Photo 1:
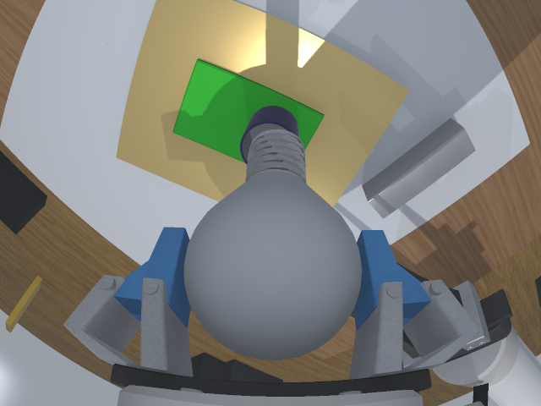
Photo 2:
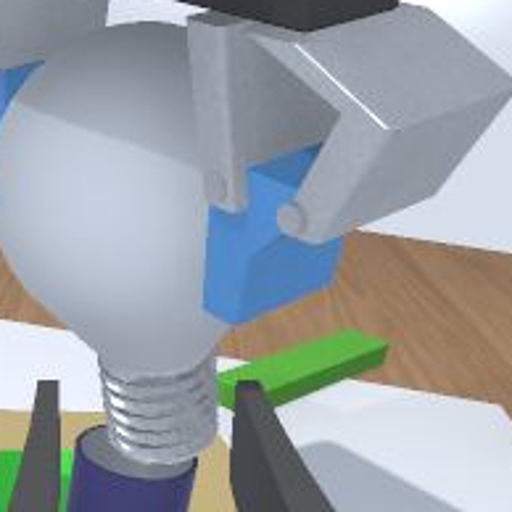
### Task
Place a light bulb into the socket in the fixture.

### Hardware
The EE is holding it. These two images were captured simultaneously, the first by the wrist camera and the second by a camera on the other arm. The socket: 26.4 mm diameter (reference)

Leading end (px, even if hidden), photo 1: (277, 149)
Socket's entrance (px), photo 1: (269, 149)
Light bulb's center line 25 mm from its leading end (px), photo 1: (275, 191)
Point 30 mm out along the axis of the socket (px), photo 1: (263, 178)
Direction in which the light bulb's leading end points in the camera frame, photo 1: [0.04, -0.80, 0.60]
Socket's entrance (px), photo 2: (136, 451)
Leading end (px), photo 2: (162, 430)
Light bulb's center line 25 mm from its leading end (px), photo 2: (155, 340)
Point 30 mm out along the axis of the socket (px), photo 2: (158, 330)
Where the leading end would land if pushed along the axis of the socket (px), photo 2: (157, 456)
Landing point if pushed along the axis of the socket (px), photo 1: (277, 143)
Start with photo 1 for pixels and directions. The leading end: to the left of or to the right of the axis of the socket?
Right
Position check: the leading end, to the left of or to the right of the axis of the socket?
Right
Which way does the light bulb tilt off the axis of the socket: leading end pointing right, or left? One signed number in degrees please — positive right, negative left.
-5
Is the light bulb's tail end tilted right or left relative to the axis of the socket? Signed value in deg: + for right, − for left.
5
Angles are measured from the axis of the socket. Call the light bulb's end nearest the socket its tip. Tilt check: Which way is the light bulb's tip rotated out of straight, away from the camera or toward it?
The tip is rotated 19° toward the camera.
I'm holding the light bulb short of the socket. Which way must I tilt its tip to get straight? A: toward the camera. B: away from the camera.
B
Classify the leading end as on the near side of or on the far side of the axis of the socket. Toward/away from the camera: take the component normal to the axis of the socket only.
Near side
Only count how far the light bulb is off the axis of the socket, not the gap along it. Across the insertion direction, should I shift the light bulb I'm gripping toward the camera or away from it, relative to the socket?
I should shift it away from the camera.
